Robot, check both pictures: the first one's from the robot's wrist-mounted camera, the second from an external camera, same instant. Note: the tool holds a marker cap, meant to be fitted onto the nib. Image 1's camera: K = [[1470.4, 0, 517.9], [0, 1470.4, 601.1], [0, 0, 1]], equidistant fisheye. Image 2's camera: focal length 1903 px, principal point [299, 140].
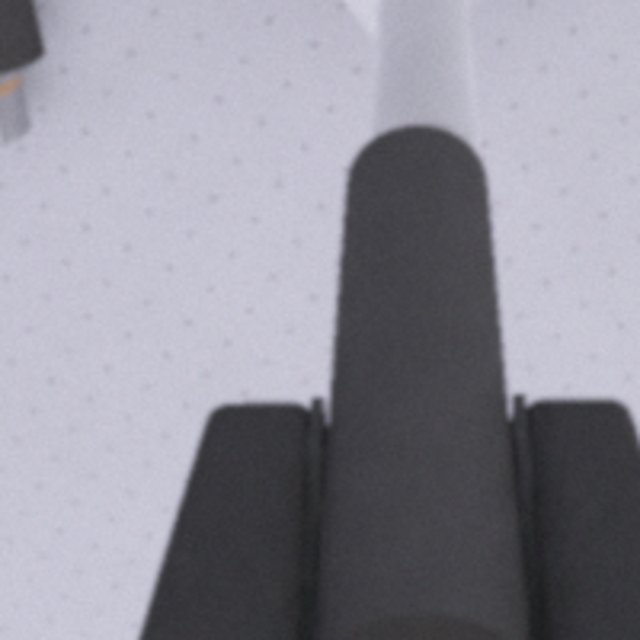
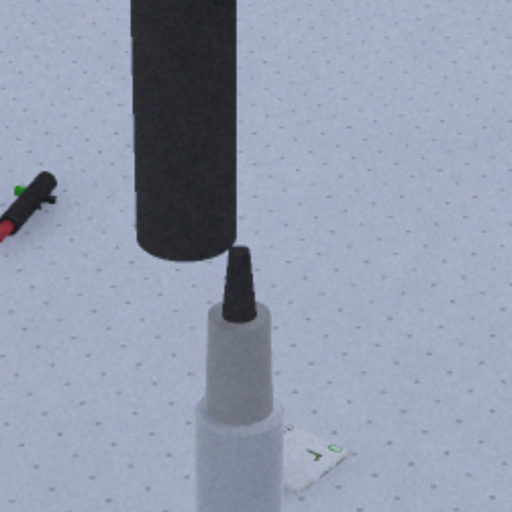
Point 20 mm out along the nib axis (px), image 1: [428, 408]
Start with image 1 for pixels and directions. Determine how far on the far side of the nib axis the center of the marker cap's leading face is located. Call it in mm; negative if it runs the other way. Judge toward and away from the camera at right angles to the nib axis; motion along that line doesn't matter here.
-13.3
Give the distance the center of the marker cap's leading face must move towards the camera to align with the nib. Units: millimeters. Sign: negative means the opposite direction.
-13.3
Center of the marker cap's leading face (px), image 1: [417, 186]
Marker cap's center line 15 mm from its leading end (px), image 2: [185, 118]
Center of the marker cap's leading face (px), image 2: [186, 238]
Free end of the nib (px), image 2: [239, 250]
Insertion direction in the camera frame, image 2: [-0.01, 0.90, 0.44]
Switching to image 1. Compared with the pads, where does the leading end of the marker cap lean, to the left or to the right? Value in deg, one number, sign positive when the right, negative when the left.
0
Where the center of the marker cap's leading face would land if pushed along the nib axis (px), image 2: [187, 301]
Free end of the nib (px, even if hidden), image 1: [426, 276]
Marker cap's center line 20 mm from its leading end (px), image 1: [417, 321]
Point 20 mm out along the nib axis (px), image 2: [239, 99]
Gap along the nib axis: 8.2 mm
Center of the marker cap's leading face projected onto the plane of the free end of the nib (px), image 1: [416, 142]
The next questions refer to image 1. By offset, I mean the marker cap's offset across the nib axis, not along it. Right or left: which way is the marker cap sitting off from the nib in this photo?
left
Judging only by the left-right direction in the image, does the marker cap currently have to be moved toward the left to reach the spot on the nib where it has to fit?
No
